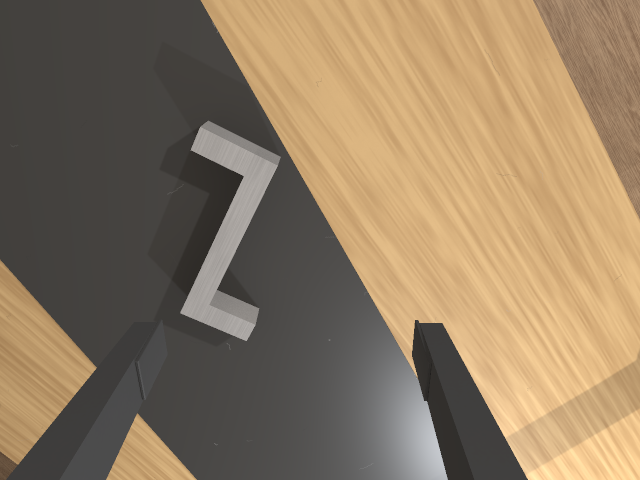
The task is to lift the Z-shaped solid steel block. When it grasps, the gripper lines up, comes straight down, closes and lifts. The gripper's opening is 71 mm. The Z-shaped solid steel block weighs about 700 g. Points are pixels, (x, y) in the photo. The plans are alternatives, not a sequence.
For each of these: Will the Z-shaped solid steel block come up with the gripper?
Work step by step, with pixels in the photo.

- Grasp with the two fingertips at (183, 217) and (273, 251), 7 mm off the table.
Way in: clear.
The fingers overlap it by 17 mm from their tips.
Width at the pads: 17 mm
Once gripped, the pads press on it head-on.
Weight: about 700 g
Center of mass: (228, 237), 1 mm horizontally from the middle of where it's gripped
The pads can hold that.
Answer: Yes.

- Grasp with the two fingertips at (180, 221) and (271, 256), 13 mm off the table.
Way in: clear.
The fingers overlap it by 11 mm from their tips.
Width at the pads: 17 mm
Once gripped, the pads press on it head-on.
Weight: about 700 g
Center of mass: (228, 237), 1 mm horizontally from the middle of where it's gripped
The pads can hold that.
Answer: Yes.

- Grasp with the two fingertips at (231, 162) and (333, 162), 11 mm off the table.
Way in: a finger hits the Z-shaped solid steel block at (228, 168).
Answer: No.

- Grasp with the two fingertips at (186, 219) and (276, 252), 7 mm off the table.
Way in: clear.
The fingers overlap it by 17 mm from their tips.
Width at the pads: 17 mm
Once gripped, the pads press on it head-on.
Weight: about 700 g
Center of mass: (228, 237), 1 mm horizontally from the middle of where it's gripped
The pads can hold that.
Answer: Yes.

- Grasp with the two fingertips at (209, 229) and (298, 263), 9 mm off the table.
Way in: clear.
The fingers overlap it by 15 mm from their tips.
Width at the pads: 17 mm
Once gripped, the pads press on it head-on.
Weight: about 700 g
Center of mass: (228, 237), 1 mm horizontally from the middle of where it's gripped
The pads can hold that.
Answer: Yes.

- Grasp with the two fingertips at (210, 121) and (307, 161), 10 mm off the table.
Way in: a finger hits the Z-shaped solid steel block at (202, 132).
Answer: No.
